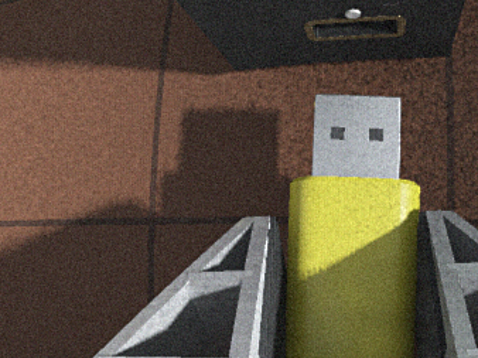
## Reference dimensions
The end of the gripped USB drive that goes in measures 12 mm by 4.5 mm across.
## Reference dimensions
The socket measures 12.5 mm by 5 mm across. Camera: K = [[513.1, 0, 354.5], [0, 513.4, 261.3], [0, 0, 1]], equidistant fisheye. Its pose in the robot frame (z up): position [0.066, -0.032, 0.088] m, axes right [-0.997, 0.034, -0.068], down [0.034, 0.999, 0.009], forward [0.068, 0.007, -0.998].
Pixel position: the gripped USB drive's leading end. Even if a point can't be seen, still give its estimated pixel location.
(358, 99)

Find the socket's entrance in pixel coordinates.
(355, 28)

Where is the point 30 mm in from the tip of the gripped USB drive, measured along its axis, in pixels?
(350, 310)

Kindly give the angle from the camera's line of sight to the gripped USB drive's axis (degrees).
73 deg

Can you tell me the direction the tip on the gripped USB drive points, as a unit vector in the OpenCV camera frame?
[0.03, -1.00, -0.02]

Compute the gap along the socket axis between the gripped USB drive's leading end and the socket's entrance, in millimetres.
11.3 mm

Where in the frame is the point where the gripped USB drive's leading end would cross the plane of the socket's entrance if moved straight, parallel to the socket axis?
(355, 28)

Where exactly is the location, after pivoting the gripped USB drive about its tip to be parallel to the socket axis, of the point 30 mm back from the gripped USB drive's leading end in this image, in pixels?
(365, 311)

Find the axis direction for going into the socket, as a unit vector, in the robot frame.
[0.00, -1.00, 0.00]

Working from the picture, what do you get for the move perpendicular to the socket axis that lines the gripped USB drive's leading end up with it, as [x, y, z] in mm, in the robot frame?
[0.0, 0.0, 0.0]

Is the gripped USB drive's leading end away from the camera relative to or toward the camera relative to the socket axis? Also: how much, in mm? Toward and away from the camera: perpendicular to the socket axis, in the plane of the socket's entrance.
0.0 mm

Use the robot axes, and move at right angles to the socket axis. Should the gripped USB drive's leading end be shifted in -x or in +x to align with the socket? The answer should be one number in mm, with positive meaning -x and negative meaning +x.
0.0

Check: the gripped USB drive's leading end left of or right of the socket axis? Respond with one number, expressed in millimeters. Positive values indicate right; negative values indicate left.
0.0

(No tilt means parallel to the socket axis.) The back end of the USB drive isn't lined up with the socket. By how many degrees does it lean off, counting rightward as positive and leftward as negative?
-4°

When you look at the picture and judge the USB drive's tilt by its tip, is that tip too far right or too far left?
The tip is too far right.

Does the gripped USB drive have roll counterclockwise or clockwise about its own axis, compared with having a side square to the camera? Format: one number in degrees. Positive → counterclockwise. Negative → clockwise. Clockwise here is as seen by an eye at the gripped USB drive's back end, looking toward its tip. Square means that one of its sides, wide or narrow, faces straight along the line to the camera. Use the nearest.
0

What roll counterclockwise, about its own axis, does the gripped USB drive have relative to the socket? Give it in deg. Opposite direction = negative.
-4
